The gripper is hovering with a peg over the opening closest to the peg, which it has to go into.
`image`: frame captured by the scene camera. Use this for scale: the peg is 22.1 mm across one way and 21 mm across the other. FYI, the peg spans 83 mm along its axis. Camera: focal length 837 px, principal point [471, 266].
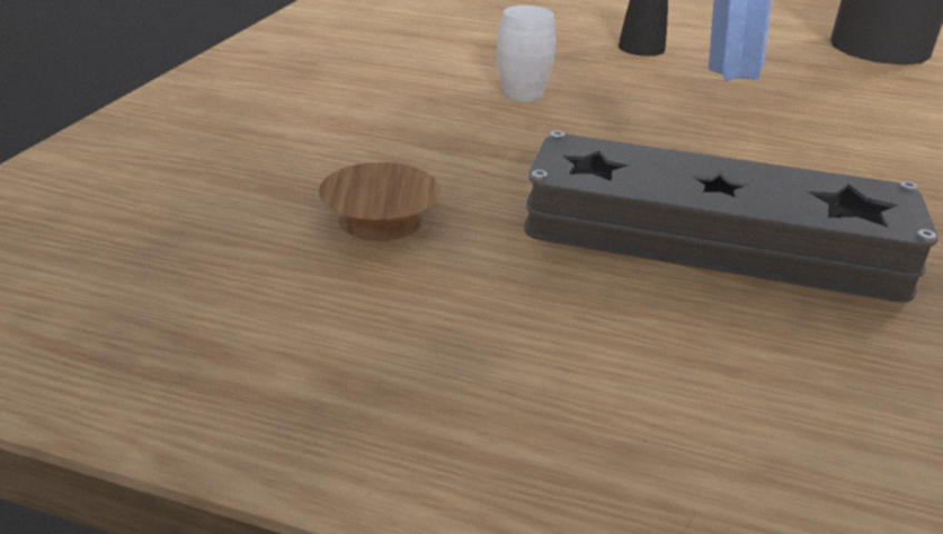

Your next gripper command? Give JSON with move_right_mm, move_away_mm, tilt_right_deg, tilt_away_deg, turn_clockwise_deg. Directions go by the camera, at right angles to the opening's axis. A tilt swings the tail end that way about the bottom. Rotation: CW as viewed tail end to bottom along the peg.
{"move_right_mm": 3.1, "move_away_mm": -0.9, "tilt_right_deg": 7, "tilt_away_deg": 3, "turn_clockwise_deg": 10}
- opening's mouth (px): [719, 184]
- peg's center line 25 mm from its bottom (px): [743, 11]
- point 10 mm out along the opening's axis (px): [724, 163]
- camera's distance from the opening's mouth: 38.3 cm

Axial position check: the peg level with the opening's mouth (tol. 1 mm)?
no
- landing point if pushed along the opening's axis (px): [712, 182]
